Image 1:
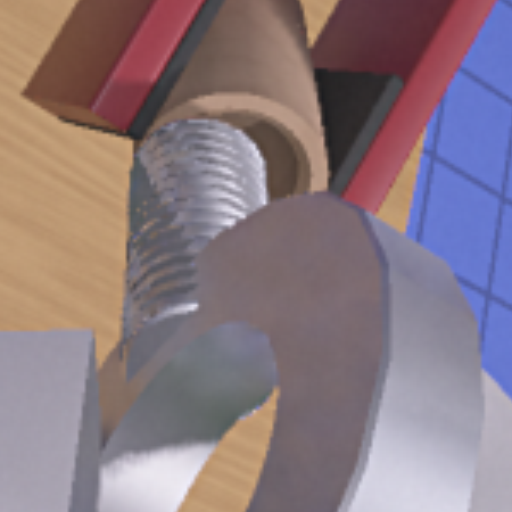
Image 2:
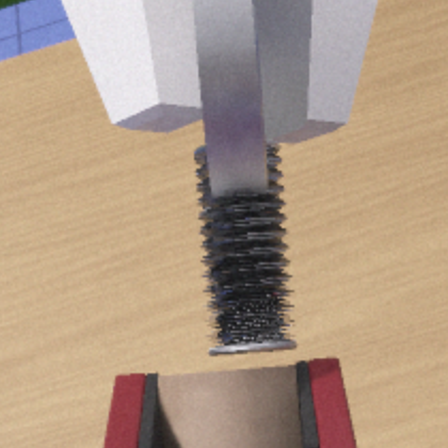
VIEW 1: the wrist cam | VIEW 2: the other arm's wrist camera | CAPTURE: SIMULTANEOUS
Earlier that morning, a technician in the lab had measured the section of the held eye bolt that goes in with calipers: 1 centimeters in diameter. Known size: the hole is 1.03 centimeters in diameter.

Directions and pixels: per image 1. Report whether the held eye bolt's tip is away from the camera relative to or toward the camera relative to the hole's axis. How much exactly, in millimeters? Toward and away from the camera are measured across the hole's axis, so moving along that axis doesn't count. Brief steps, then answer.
Image 1: tip at [197, 172], hole at [230, 178]
Image 2: tip at [252, 352], hole at [226, 370]
Let g be the gap along the axis, d the offset away from image 1's camera, and s the offset to the right in image 1
s ≈ -2.4 mm
In image 1 it looks -0.5 mm out along the axis: 0.54 g + 0.84 d + 0.02 s = -0.5
In image 2 it looks 1.6 mm out along the axis: 1.0 g = 1.6
Solving: g = 1.6 mm, d = -1.6 mm
Answer: toward, 1.6 mm
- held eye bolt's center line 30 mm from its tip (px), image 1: [202, 459]
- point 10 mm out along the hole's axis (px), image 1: [234, 257]
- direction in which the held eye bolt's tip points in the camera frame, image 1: [-0.01, -0.49, 0.87]
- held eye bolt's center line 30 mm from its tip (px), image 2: [232, 80]
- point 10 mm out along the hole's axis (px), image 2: [220, 274]
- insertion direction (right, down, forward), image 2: [0.08, 0.97, -0.24]
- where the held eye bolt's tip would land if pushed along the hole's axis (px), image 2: [254, 368]
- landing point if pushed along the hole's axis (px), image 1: [197, 161]
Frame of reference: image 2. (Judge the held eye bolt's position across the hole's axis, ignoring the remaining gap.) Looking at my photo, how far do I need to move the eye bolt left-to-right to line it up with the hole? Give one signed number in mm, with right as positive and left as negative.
-2.9 mm
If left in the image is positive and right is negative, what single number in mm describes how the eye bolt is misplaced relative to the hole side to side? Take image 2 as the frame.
-2.9 mm
